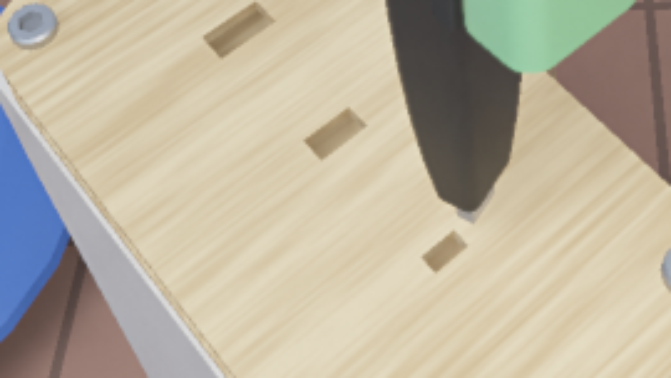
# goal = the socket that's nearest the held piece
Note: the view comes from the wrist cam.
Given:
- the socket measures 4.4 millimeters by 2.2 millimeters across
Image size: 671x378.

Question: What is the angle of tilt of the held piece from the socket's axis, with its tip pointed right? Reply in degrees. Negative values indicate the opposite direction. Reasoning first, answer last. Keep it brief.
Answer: Tip at [476, 205]
20 mm back along its center line: [465, 79]
If it were straight, that would be at [478, 98]
The difference has a component of 12.6 px left
At about 11.76 px/mm, that's 12.6 / 11.76 = 1.1 mm
Its tail end leans asin(1.1 / 20) = 3° that way, so its tip points right
=> 3

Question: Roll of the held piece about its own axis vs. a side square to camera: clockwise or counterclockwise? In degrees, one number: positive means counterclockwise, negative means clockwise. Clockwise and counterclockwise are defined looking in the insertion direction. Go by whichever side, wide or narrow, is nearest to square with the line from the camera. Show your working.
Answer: Across its tip, its midline runs from [467, 201] to [484, 209]
Square to the camera, that would run from [466, 206] to [485, 204]
So it's rolled about 34° clockwise
=> -34

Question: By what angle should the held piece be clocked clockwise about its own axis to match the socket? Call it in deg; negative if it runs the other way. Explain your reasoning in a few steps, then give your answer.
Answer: Across its tip, its midline runs from [467, 201] to [484, 209]
Matched to the socket, that would run from [469, 199] to [482, 211]
So it's rolled about 18° counterclockwise
=> 18

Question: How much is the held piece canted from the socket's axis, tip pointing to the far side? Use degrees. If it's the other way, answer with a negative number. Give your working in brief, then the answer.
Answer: Tip at [476, 205]
20 mm back along its center line: [465, 79]
If it were straight, that would be at [478, 98]
The difference has a component of 19.2 px to the far side
At about 10.21 px/mm, that's 19.2 / 10.21 = 1.9 mm
Its tail end leans asin(1.9 / 20) = 5° that way, so its tip points to the near side
=> -5

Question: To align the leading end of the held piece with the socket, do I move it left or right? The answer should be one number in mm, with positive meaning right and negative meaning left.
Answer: -3.0

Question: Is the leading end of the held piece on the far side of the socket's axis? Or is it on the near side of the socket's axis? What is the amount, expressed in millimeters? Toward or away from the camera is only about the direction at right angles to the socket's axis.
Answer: Far side, 2.4 mm

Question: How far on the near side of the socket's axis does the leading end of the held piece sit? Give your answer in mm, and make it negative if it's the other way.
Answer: -2.4
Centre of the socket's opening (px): [444, 251]
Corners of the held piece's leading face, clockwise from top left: [478, 185], [494, 193], [474, 225], [457, 217]
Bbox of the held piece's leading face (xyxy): [457, 185, 494, 225]
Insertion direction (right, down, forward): [0.04, 0.64, 0.77]
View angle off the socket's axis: 24 degrees
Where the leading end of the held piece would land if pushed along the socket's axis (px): [475, 228]
